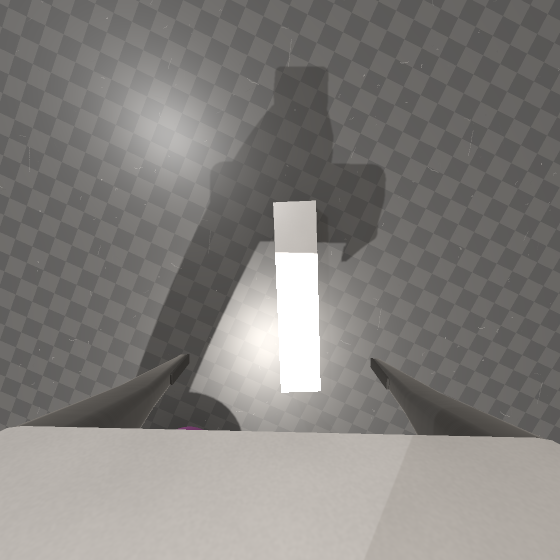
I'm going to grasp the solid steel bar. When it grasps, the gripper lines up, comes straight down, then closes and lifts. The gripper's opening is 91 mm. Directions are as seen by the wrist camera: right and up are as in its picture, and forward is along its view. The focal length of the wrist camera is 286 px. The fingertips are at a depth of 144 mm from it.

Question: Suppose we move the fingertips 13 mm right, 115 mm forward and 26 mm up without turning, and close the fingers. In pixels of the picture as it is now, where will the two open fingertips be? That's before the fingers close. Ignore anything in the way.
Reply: (244, 294) and (344, 296)

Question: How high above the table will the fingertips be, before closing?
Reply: 4 mm

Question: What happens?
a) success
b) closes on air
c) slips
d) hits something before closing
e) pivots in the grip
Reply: a
